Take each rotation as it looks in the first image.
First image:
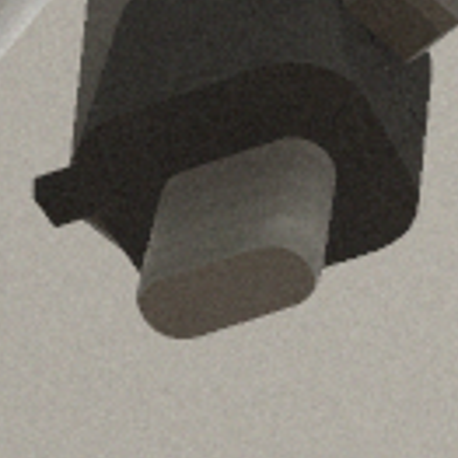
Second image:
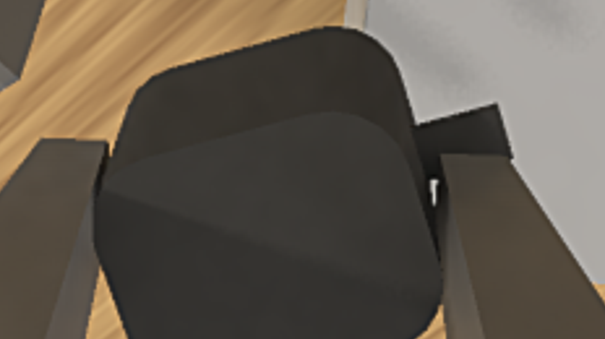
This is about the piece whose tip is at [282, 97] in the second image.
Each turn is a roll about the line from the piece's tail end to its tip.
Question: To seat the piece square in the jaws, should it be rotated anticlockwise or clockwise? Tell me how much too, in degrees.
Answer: Anticlockwise, 19°
